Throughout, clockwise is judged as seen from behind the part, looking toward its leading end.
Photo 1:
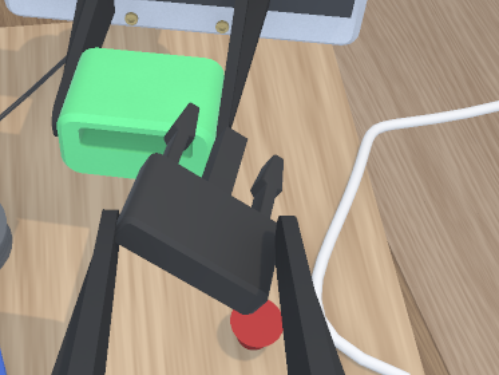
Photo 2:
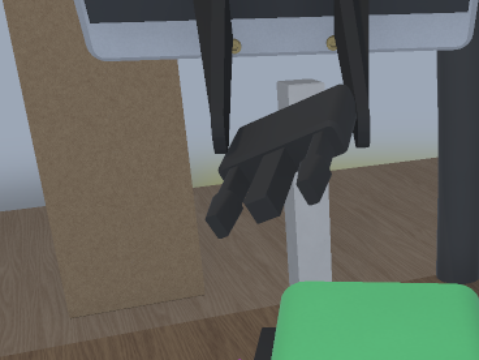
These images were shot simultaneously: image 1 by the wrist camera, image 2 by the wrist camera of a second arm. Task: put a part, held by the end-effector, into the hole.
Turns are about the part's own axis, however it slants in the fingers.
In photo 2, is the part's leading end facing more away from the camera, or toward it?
Toward
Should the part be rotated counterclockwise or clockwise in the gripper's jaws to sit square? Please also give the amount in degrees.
27° counterclockwise
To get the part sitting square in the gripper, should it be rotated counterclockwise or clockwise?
Counterclockwise
